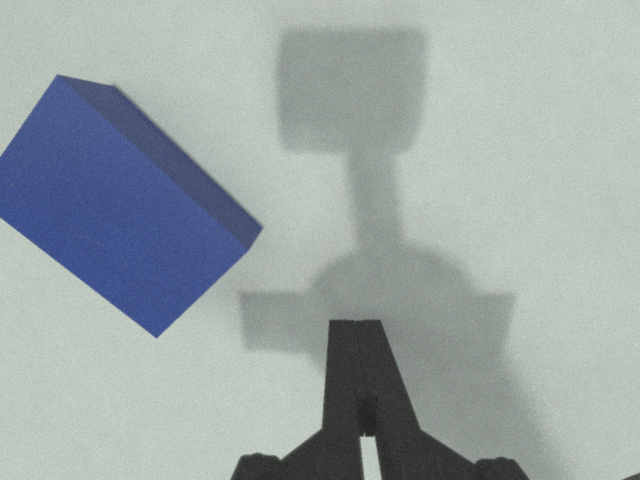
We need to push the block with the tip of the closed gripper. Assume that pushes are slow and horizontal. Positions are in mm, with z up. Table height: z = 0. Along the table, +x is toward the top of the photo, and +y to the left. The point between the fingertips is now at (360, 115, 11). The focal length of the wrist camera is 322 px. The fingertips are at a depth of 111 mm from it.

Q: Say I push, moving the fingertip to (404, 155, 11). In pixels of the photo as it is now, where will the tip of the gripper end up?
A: (226, 211)

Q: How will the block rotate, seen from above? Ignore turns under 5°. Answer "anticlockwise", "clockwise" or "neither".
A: anticlockwise
